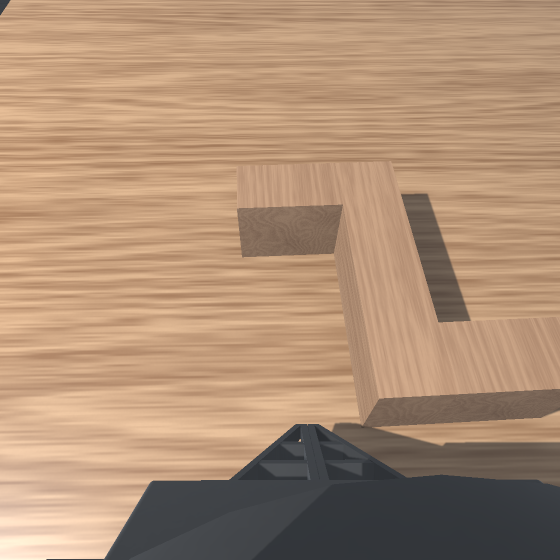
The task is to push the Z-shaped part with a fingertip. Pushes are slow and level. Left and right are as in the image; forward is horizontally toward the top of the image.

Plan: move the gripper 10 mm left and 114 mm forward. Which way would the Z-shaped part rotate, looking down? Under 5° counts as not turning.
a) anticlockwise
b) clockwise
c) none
b

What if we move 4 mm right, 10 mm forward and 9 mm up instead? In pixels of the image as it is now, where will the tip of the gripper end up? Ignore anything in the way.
[320, 390]

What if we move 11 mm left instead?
[272, 430]
